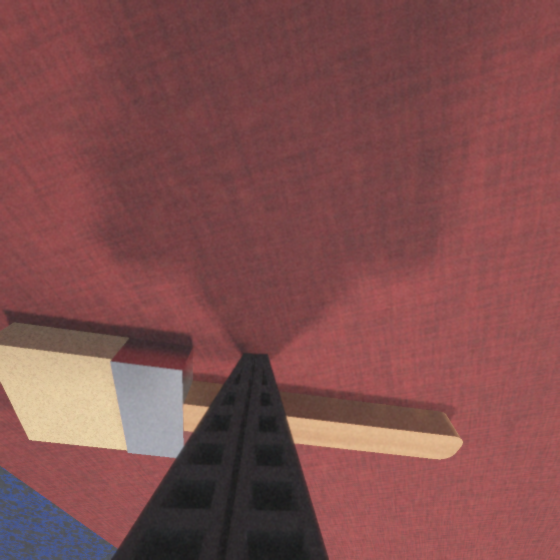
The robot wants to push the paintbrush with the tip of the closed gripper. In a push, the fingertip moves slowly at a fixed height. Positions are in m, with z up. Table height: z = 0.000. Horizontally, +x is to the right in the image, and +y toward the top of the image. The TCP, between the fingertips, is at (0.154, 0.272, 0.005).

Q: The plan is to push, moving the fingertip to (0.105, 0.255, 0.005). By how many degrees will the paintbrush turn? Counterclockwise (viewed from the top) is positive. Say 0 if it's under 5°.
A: 10
